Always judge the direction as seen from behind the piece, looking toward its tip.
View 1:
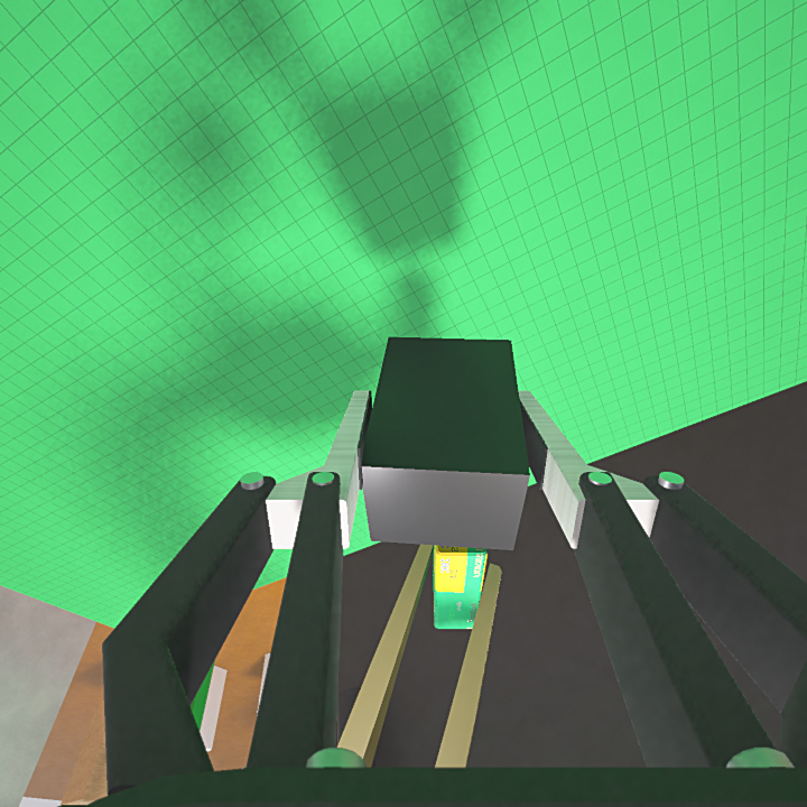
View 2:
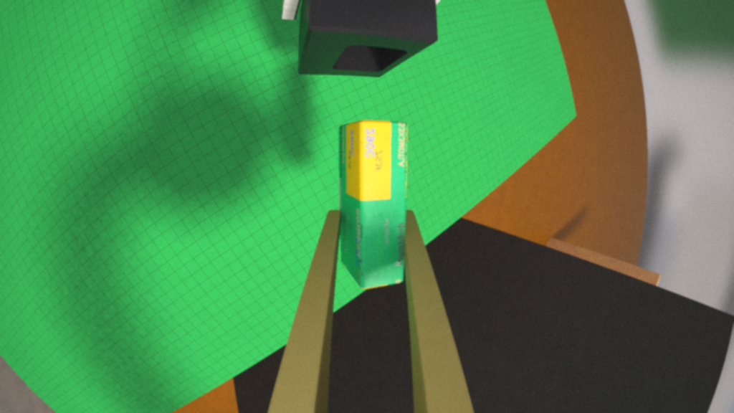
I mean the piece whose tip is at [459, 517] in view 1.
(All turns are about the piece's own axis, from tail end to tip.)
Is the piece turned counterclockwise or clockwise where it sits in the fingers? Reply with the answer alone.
Clockwise

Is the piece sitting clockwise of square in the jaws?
Yes

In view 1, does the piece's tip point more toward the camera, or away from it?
Toward
